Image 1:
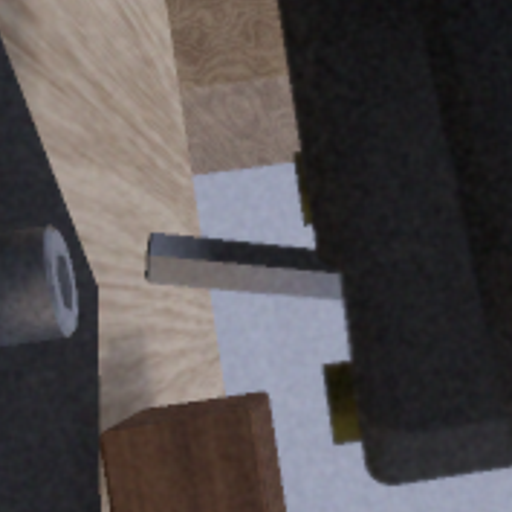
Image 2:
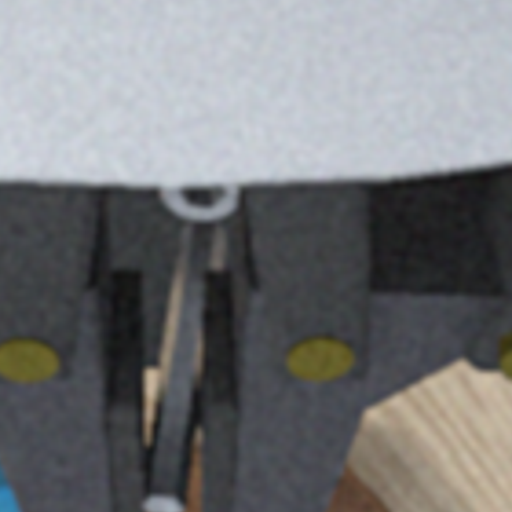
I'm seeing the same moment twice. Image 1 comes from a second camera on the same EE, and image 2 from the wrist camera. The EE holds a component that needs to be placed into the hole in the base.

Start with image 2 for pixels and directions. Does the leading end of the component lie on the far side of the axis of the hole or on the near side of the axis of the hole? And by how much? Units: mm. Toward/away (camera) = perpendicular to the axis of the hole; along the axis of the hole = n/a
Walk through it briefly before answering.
Image 2: tip at [205, 229], hole at [203, 192]
Image 1: tip at [147, 257], hole at [64, 280]
Let g be the gap along the axis, d the offset away from image 2's camera, and s the offset to the right in image 2
s ≈ 0.2 mm
In image 2 it looks 3.8 mm out along the axis: 0.69 g + 0.73 d = 3.8
In image 1 it looks 6.6 mm out along the axis: 0.98 g + 0.16 d + 0.11 s = 6.6
Solving: g = 6.9 mm, d = -1.3 mm
Answer: near side, 1.3 mm
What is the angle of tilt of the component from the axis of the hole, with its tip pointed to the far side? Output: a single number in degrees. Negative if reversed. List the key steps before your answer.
If it were straight, the component would be seen about 45° from end-on
It's seen about 57° from end-on
Its rear end leans 57 - 45 = 12° to the far side, so its tip points to the near side
Answer: -12
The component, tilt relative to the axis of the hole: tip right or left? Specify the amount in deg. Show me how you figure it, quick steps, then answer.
Tip at [205, 229]
30 mm back along its center line: [162, 503]
If it were straight, that would be at [212, 476]
The difference has a component of 52.0 px left
At about 11.25 px/mm, that's 52.0 / 11.25 = 4.6 mm
Its rear end leans asin(4.6 / 30) = 9° that way, so its tip points right
Answer: right, 9°
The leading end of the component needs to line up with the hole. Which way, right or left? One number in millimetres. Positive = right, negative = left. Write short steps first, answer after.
Tip at [205, 229], hole at [203, 192]
Gap along the axis ≈ 6.9 mm
Pushed straight in, it lands at [204, 183]
Its miss has a component of 1.5 px right
Scale that way ≈ 9.43 px/mm
Offset = 1.5 / 9.43 = 0.2 mm
Answer: -0.2
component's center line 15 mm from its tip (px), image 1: [333, 276]
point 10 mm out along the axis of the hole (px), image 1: [189, 263]
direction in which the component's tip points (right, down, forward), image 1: [-0.98, -0.09, -0.19]
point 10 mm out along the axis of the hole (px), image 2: [204, 259]
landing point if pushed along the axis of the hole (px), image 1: [60, 269]
